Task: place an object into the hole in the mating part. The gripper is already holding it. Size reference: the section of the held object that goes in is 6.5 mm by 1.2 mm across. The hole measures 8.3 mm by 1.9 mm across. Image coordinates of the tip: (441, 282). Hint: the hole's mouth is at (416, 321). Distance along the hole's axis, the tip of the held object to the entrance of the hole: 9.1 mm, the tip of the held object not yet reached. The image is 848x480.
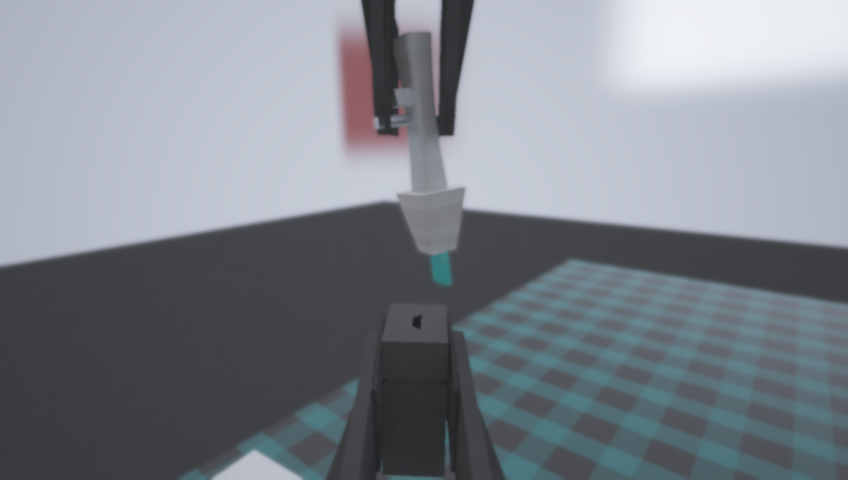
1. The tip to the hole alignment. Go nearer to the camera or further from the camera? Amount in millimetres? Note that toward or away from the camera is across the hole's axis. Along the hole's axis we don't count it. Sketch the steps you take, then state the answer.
Tip at (441, 282), hole at (416, 321)
Gap along the axis ≈ 9.1 mm
Pushed straight in, it lands at (440, 321)
Its miss has a component of 0.7 px further from the camera
Scale that way ≈ 1.83 px/mm
Offset = 0.7 / 1.83 = 0.4 mm
=> nearer, 0.4 mm

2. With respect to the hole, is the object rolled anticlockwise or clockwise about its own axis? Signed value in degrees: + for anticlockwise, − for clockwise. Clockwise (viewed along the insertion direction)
31

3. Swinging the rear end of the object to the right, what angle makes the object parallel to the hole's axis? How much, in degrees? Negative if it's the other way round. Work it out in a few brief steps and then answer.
Tip at (441, 282)
50 mm back along its center line: (411, 38)
If it were straight, that would be at (447, 35)
The difference has a component of 36.0 px to the left
At about 5.17 px/mm, that's 36.0 / 5.17 = 7.0 mm
Its rear end leans asin(7.0 / 50) = 8° that way, so its tip points to the right
=> 8
